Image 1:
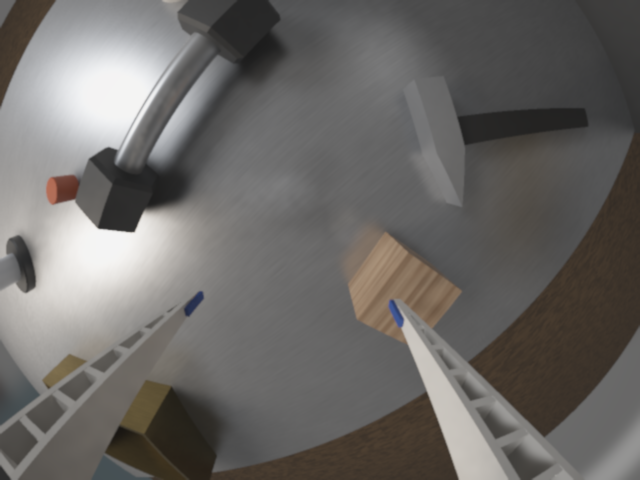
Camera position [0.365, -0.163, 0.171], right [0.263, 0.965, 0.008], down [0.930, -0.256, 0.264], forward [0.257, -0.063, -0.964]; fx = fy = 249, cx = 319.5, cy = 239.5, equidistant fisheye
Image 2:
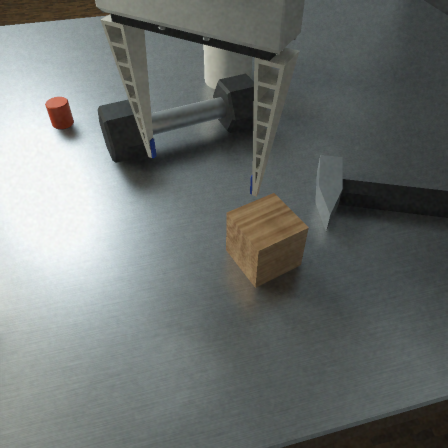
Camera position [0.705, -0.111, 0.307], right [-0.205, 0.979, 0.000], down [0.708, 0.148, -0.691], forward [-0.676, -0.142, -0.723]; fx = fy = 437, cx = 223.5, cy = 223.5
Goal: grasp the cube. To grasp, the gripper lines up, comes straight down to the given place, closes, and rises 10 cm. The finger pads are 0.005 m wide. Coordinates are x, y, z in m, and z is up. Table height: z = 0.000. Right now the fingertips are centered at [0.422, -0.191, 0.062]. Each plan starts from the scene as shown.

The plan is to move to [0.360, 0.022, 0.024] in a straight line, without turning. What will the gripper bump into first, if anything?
Nothing

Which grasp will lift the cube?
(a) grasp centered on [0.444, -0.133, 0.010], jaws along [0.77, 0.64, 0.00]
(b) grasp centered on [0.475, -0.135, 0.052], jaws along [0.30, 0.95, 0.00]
(a)

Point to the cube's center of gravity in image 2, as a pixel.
[264, 239]

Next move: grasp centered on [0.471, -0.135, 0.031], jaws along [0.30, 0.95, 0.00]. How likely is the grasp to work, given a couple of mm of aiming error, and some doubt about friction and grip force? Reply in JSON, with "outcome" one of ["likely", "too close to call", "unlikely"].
{"outcome": "unlikely"}

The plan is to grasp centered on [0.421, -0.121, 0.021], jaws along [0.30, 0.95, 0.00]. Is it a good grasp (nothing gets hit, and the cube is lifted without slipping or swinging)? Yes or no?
No

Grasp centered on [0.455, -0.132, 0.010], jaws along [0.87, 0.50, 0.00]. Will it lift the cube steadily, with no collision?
Yes.

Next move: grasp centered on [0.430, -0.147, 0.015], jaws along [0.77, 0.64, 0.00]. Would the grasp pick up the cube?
No.

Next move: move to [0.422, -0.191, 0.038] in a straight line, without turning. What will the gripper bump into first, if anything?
The cube

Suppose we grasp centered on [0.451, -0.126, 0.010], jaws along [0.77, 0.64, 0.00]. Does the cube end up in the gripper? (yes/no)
yes

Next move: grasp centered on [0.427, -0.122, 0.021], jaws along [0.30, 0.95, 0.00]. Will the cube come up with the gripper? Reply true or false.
false

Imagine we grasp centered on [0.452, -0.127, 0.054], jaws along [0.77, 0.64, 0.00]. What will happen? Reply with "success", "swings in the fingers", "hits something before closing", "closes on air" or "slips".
closes on air

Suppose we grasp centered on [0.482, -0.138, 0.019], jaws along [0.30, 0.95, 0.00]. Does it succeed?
No

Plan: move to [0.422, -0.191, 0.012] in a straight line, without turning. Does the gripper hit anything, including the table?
Yes

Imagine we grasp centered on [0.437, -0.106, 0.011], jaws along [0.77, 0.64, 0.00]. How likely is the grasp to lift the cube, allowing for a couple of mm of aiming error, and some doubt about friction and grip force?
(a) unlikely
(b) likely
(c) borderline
b
